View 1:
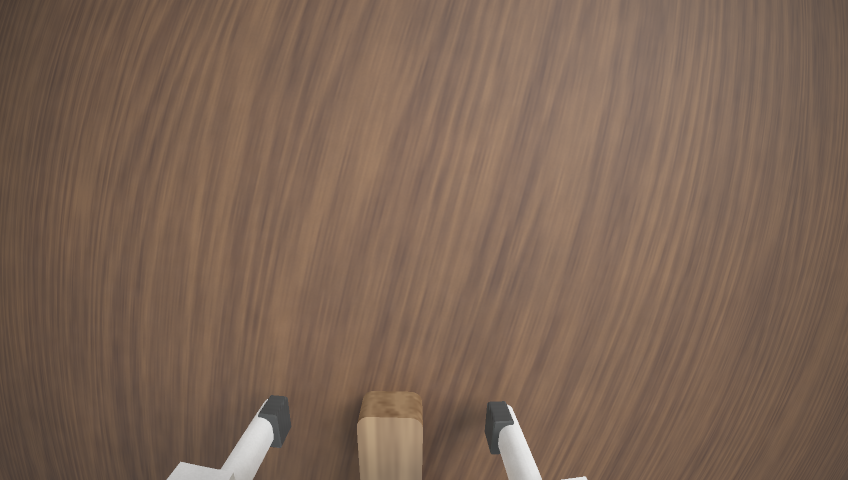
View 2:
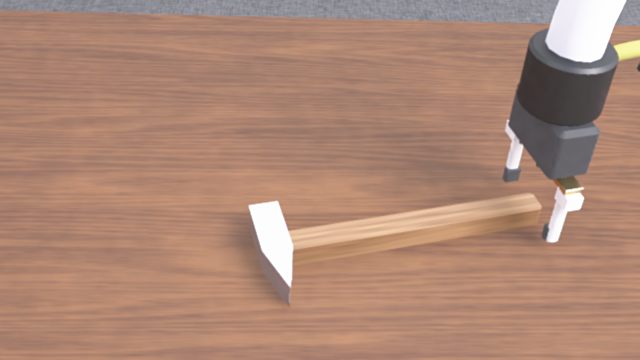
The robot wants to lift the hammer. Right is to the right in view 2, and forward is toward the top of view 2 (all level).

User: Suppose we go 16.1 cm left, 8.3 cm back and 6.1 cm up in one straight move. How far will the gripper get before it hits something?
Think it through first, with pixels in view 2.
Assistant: Path of the gripper's tip: (529, 207) to (373, 213)
Height above the table: 1.1 cm to 7.3 cm
Nothing is in the way.
Answer: All the way
